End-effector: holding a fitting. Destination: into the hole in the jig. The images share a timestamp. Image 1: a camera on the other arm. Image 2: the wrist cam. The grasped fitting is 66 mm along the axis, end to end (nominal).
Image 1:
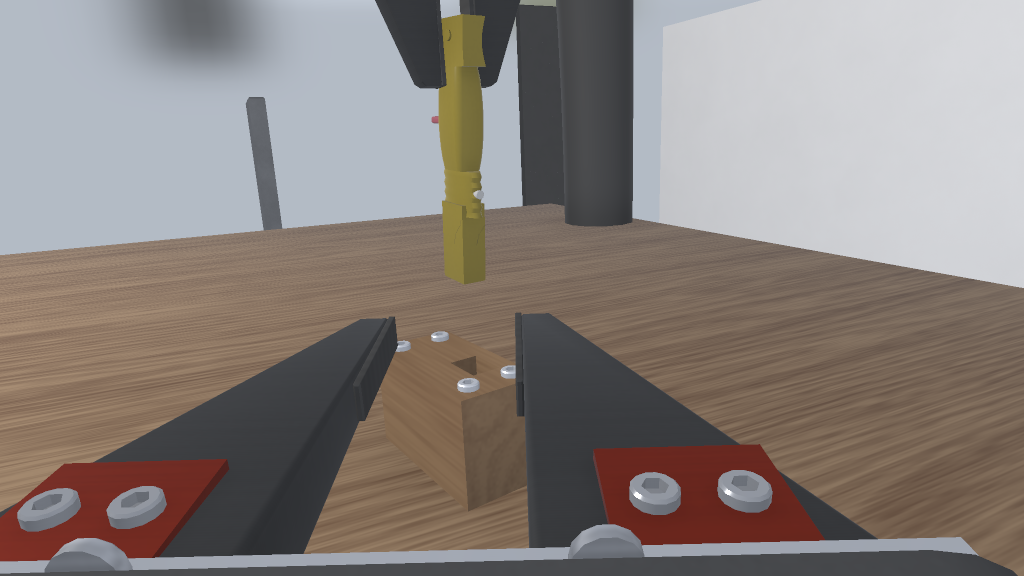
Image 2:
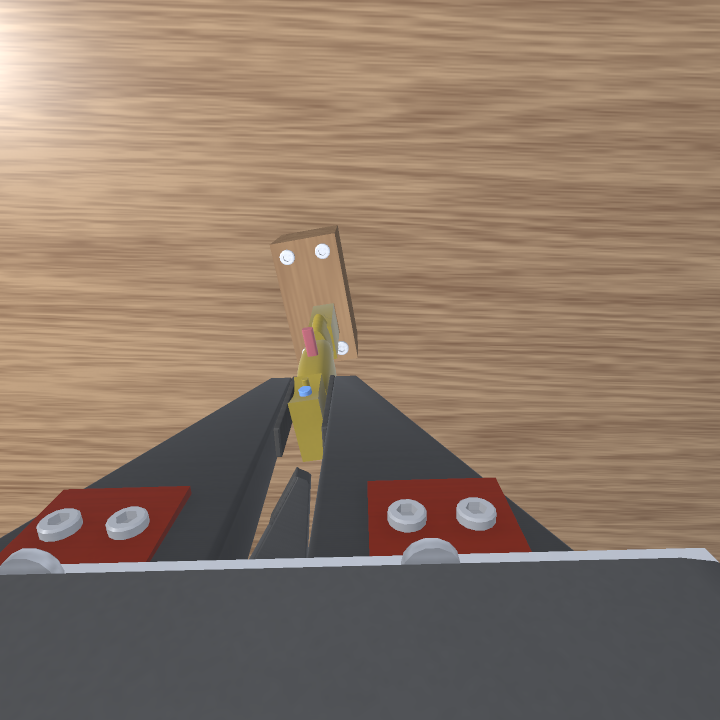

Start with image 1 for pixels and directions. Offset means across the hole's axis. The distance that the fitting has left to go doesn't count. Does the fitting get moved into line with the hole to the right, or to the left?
right
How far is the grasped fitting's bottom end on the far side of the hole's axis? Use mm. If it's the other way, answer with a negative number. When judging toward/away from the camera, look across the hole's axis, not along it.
+7.4
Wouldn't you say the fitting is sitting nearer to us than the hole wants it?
No
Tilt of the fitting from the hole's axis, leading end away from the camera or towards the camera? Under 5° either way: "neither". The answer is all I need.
neither
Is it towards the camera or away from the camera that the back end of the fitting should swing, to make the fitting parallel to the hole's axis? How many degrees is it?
4° away
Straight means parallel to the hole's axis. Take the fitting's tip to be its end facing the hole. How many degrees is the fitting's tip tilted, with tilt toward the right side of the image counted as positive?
-2°
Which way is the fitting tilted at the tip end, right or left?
Left
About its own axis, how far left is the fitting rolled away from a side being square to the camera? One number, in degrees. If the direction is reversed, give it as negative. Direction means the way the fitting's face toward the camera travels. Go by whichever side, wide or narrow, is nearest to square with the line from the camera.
-30
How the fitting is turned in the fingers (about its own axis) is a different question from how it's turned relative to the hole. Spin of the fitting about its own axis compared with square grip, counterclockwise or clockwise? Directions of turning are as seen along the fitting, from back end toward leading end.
counterclockwise
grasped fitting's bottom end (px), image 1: [465, 278]
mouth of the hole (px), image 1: [474, 365]
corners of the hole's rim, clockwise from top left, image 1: [450, 362], [475, 355], [499, 367], [473, 375]
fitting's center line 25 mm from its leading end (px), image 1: [462, 187]
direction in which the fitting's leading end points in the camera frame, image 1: [0.00, 0.95, 0.30]
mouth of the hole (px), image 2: [326, 320]
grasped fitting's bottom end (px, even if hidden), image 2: [326, 318]
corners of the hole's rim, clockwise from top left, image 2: [312, 307], [334, 303], [340, 332], [319, 336]
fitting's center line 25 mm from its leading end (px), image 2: [321, 349]
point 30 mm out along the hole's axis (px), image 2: [321, 346]
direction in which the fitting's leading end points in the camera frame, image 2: [-0.01, -0.42, 0.91]
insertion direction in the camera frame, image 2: [0.00, -0.36, 0.93]
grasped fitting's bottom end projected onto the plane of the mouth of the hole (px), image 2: [329, 301]
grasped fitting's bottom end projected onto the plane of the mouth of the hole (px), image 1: [469, 356]
